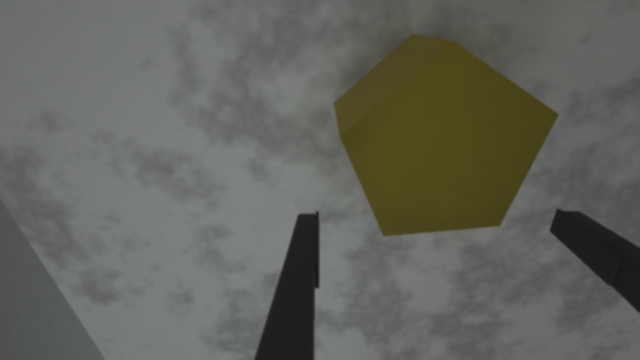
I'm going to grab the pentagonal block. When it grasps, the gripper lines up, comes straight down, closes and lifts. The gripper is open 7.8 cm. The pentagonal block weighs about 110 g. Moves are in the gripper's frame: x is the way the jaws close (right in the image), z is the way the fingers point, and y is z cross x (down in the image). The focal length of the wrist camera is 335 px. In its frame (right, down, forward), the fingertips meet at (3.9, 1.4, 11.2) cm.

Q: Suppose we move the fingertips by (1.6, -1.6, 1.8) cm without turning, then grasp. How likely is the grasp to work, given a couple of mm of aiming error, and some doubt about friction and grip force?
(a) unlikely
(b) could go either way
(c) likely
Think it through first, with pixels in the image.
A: Open fingertips: (363, 158) and (578, 156)
Their height above the table: 2.8 cm
Way in: a finger hits the pentagonal block at (365, 188).
Answer: a

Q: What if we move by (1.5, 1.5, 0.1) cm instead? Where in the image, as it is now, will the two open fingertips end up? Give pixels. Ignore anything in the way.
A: (362, 256) and (581, 254)

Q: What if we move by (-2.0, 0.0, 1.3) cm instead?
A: (265, 203) and (476, 201)

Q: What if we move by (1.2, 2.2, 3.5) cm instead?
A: (345, 221) and (516, 219)
